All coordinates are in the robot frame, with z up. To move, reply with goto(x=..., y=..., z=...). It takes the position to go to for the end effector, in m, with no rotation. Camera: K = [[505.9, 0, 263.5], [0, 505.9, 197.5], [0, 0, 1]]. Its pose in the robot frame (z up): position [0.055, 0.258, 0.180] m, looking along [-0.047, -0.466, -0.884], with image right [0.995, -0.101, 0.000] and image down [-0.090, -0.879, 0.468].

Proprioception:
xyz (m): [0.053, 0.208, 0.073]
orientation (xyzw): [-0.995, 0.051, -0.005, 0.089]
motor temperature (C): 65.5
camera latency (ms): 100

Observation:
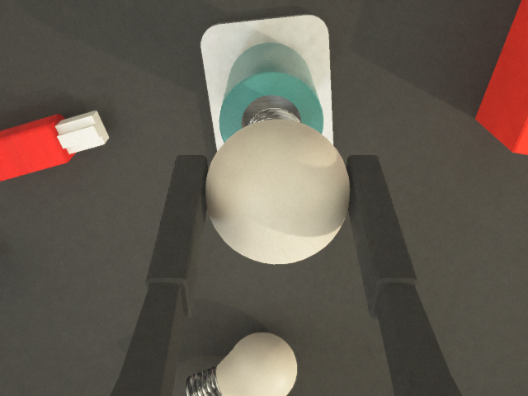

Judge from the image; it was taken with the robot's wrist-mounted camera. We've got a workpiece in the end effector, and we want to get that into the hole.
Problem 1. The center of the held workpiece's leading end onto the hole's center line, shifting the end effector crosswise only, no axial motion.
goto(x=0.052, y=0.210, z=0.073)
